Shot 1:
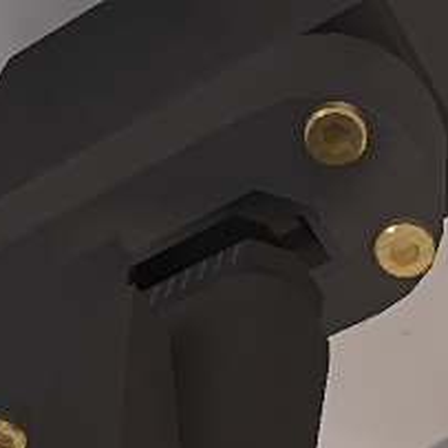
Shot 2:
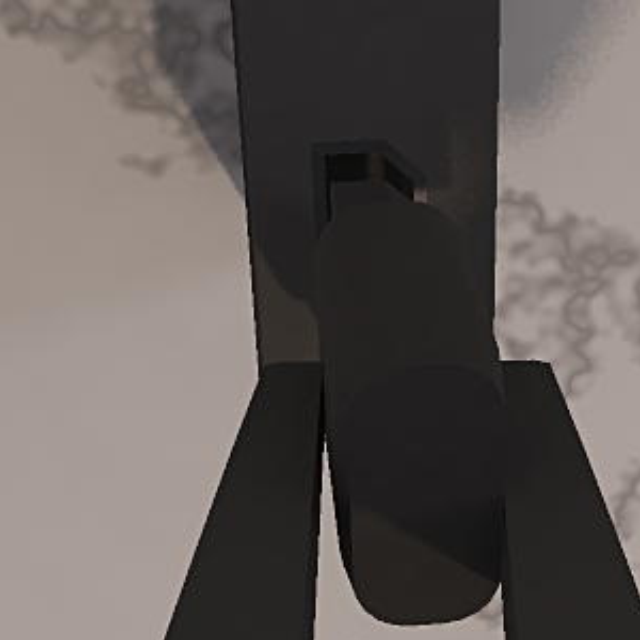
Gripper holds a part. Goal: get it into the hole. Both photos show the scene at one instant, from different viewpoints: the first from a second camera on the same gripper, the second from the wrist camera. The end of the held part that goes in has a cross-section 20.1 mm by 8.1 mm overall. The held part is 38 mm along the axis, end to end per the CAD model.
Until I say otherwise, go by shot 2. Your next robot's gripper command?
It's lined up and straight, so slide it straight in.
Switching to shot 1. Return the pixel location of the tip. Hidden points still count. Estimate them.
[206, 305]
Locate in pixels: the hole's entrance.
[215, 270]
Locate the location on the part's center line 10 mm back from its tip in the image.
[189, 364]
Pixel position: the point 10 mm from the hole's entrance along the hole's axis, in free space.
[200, 325]
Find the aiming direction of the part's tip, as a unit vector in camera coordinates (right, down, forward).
[0.15, -0.62, 0.77]
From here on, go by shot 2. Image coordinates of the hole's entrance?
[371, 253]
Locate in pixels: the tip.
[378, 281]
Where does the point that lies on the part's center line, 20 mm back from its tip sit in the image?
[400, 383]
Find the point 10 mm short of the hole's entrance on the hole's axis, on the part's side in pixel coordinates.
[381, 298]
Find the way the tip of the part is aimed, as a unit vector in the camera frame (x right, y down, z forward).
[-0.11, -0.55, 0.83]
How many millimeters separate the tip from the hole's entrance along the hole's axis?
6.4 mm
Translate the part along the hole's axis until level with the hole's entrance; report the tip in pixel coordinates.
[371, 253]
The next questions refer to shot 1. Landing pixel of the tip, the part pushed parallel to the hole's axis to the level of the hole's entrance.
[215, 270]
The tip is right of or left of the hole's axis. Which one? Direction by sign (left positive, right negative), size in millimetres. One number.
0.0
